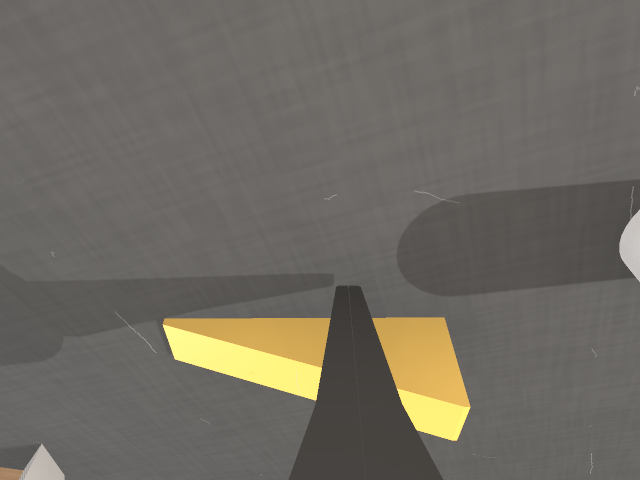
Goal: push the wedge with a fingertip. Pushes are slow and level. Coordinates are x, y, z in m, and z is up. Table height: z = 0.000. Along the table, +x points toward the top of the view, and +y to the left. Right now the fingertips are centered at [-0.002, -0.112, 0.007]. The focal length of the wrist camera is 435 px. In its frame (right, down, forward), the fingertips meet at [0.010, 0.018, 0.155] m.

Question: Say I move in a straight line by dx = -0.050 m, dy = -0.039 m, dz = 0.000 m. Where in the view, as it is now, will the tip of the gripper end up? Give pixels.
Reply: [433, 371]

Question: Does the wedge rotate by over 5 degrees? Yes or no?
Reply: Yes

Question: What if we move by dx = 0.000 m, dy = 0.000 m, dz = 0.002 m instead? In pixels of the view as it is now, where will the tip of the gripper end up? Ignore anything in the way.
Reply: [348, 294]
